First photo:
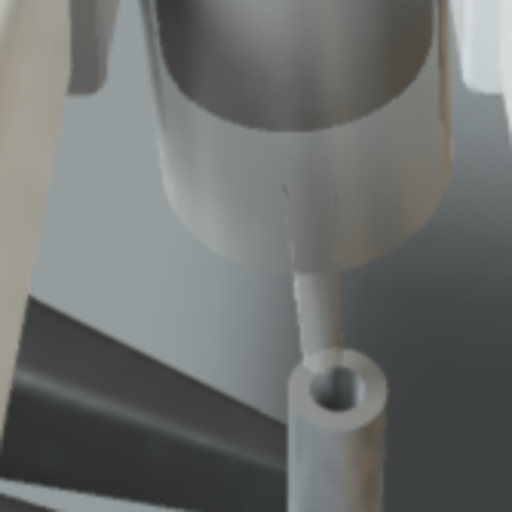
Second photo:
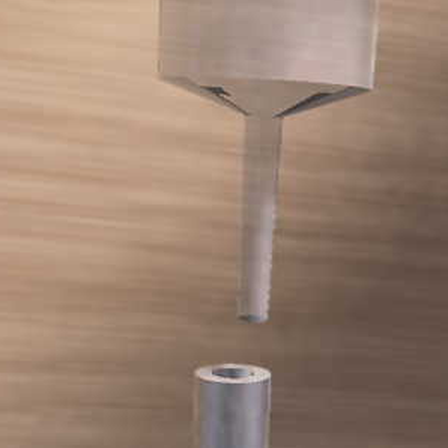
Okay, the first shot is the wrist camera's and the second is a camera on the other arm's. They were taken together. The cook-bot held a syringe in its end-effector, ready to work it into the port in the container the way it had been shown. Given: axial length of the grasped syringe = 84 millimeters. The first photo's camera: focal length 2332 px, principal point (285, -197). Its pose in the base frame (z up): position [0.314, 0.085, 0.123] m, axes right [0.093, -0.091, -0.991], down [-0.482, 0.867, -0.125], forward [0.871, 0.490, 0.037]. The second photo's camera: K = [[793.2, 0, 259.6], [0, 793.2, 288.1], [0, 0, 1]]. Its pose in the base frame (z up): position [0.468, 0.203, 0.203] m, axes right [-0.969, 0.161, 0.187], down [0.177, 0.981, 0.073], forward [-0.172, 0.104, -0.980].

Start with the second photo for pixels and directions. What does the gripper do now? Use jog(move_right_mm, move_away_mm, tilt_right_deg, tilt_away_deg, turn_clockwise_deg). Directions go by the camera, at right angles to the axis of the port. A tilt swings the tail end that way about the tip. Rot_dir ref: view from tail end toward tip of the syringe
jog(-1.9, 0.8, -1, 3, 0)
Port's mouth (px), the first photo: (337, 389)
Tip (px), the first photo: (322, 358)
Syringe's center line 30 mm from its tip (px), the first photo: (302, 100)
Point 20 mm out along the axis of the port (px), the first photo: (341, 229)
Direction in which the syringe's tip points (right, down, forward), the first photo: [0.06, 0.77, 0.64]
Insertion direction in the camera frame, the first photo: [0.00, 0.77, 0.64]
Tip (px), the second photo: (252, 318)
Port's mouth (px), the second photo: (232, 373)
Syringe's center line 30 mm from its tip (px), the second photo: (268, 19)
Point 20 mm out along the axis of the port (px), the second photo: (238, 184)
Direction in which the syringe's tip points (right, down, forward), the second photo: [-0.05, 0.98, 0.20]
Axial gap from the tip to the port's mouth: 0.61 cm
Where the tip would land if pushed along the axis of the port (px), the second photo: (250, 375)
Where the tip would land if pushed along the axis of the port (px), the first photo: (322, 405)
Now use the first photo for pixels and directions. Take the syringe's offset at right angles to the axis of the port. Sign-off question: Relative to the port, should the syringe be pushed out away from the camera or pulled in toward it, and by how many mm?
Out away from the camera, 1.6 mm
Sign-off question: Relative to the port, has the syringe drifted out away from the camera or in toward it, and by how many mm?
In toward the camera, 1.6 mm
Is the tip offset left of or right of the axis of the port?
Left
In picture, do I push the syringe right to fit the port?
Yes
